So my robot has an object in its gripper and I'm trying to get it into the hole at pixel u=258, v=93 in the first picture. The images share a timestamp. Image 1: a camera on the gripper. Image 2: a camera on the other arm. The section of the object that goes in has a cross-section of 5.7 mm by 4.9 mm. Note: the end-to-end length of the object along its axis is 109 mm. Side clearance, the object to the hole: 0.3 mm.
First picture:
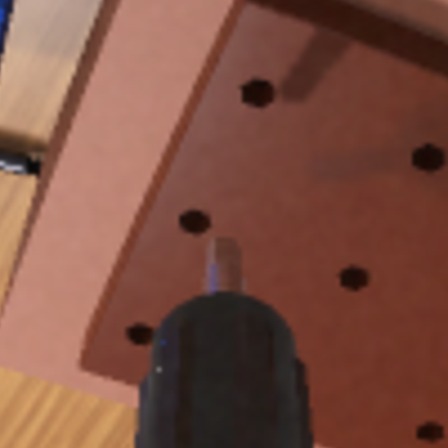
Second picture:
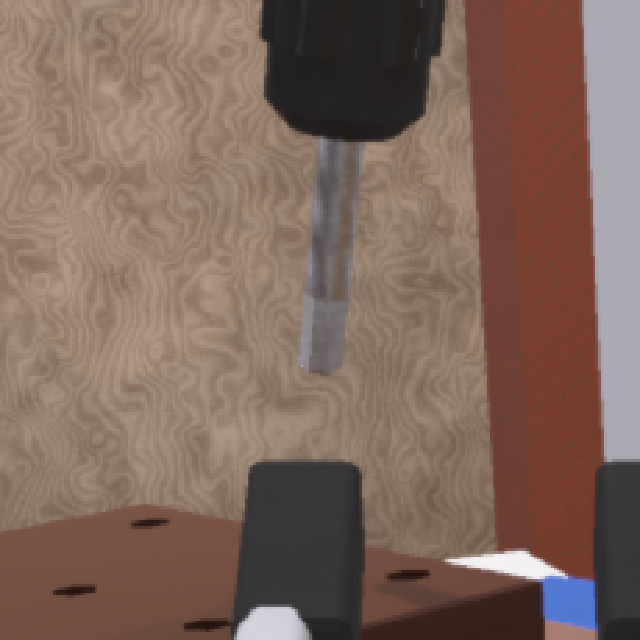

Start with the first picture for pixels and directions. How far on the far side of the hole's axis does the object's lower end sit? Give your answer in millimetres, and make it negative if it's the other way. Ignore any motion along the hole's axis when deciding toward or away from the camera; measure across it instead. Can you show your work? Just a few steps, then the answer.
The first picture: tip at [223, 250], hole at [258, 93]
The second picture: tip at [319, 368], hole at [408, 575]
Let g be the gap along the axis, d the offset away from the first picture's camera, and s the offset to the right in the first picture
s ≈ -2.3 mm
In the first picture it looks 25.3 mm out along the axis: 0.54 g + 0.84 d + 0.01 s = 25.3
In the second picture it looks 27.3 mm out along the axis: 0.98 g + 0.13 d - 0.18 s = 27.3
Solving: g = 25.6 mm, d = 13.7 mm
Answer: 13.7

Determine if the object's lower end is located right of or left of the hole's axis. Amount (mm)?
Left, 2.3 mm

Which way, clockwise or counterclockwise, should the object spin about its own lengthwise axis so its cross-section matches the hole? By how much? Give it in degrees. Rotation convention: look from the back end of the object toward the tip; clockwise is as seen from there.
Clockwise, 21°

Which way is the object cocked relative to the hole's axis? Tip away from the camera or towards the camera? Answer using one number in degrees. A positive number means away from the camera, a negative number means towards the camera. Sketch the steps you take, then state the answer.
If it were straight, the object would be seen about 39° from end-on
It's seen about 25° from end-on
Its back end leans 39 - 25 = 14° towards the camera, so its tip points away from the camera
Answer: 14

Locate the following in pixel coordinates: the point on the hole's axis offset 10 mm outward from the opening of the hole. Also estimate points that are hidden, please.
[254, 126]

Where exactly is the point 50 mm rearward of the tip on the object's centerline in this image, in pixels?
[223, 417]

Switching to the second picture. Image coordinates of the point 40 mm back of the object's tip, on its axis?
[349, 54]

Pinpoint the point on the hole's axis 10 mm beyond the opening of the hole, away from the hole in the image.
[402, 498]

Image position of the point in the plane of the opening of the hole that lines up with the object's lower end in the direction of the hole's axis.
[334, 564]

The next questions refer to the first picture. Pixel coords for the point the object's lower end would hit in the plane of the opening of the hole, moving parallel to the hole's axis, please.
[236, 155]

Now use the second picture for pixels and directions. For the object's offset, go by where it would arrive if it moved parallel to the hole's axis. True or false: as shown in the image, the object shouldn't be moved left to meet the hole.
True

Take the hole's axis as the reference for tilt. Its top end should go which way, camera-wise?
Away from the camera.
